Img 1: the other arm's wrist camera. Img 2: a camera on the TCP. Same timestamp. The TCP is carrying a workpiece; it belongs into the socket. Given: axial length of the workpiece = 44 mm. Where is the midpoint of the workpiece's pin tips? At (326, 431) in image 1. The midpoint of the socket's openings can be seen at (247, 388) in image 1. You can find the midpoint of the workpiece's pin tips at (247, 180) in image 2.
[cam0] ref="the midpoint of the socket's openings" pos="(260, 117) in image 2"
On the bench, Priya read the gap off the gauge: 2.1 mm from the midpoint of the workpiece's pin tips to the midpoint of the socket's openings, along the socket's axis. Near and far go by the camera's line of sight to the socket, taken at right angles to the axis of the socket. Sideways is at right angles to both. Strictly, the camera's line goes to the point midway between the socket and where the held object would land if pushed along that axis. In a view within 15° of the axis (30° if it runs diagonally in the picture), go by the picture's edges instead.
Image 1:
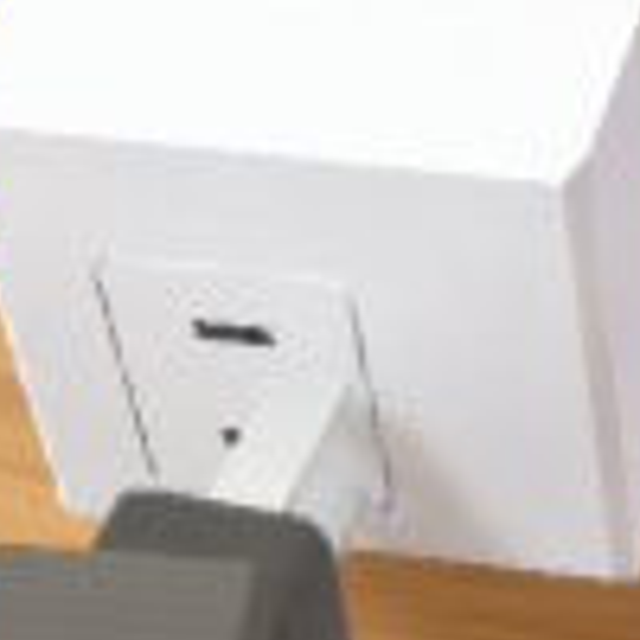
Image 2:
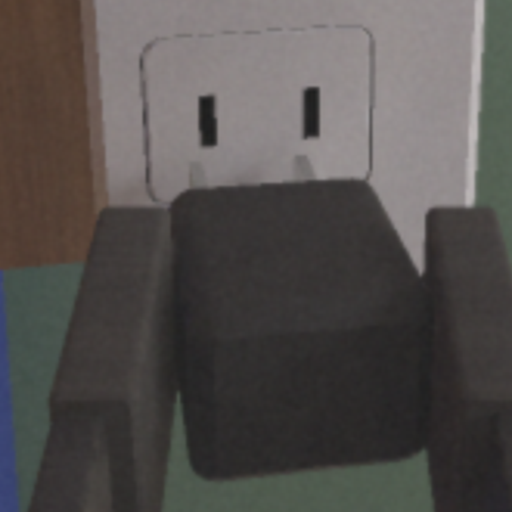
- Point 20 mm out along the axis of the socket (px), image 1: (168, 561)
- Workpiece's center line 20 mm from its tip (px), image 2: (274, 263)
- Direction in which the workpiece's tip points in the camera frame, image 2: [-0.18, -0.28, 0.94]
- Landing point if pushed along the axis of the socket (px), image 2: (245, 172)
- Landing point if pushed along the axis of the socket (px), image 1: (333, 414)

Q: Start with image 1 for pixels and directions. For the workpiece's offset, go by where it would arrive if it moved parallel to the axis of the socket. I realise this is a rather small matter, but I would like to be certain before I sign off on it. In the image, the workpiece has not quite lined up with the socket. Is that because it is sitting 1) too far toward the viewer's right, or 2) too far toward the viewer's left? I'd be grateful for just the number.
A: 1

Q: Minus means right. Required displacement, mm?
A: 7.4 mm

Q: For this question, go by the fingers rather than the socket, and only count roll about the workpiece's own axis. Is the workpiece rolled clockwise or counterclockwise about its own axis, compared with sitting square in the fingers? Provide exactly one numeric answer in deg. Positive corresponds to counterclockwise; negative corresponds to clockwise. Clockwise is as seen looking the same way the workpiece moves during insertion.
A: -1

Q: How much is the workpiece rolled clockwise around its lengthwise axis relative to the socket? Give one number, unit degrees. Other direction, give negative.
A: +2

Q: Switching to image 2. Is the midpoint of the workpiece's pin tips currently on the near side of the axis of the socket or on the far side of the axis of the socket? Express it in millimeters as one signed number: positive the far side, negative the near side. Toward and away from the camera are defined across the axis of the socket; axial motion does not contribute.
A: +6.7

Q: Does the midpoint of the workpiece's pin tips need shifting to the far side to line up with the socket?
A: No
